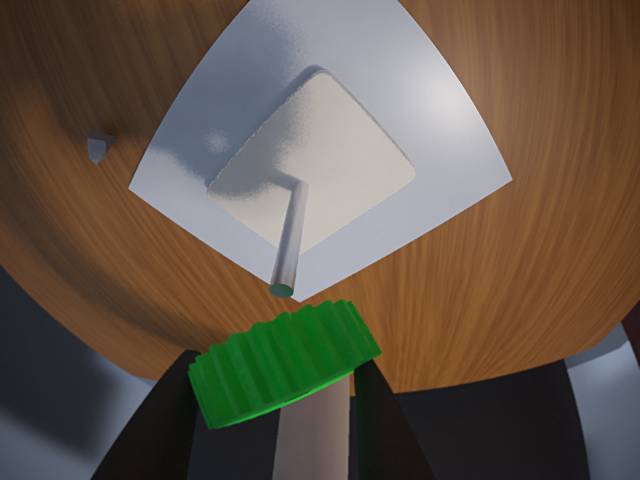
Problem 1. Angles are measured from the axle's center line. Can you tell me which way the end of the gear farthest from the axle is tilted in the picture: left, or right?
Right

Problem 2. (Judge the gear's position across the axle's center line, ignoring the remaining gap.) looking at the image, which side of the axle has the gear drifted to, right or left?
right

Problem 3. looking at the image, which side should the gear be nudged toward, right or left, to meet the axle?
left

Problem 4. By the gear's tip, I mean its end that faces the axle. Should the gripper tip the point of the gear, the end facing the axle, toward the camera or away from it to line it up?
Away from it

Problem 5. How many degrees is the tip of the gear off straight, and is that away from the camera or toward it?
8°, toward the camera

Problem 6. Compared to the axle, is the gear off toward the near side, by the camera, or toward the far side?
Toward the near side, 1 mm.
